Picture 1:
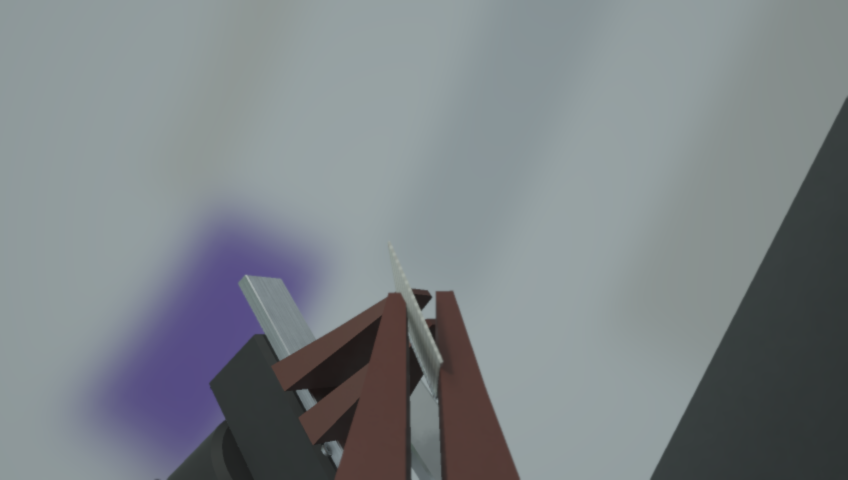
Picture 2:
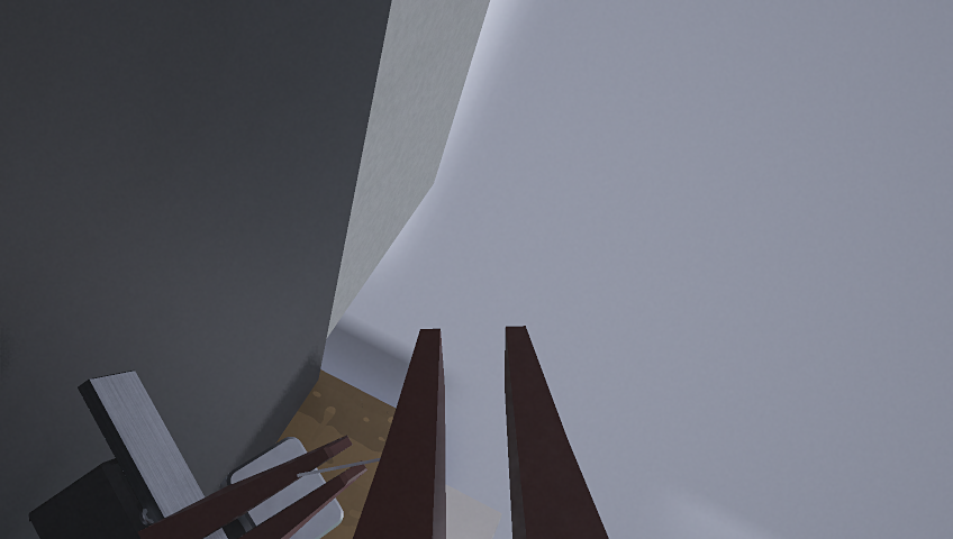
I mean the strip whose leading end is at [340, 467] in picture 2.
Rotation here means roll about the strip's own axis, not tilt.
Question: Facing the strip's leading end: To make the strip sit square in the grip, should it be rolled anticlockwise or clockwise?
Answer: Anticlockwise

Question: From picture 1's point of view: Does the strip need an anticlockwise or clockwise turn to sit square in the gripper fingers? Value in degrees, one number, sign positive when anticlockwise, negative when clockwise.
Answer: -21.6

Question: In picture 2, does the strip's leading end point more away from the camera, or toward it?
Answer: Toward

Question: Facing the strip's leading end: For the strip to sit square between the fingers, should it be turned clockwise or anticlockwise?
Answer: Anticlockwise

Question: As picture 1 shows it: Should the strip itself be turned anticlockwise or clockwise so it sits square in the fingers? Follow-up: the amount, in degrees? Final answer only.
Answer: Clockwise, 21.6°
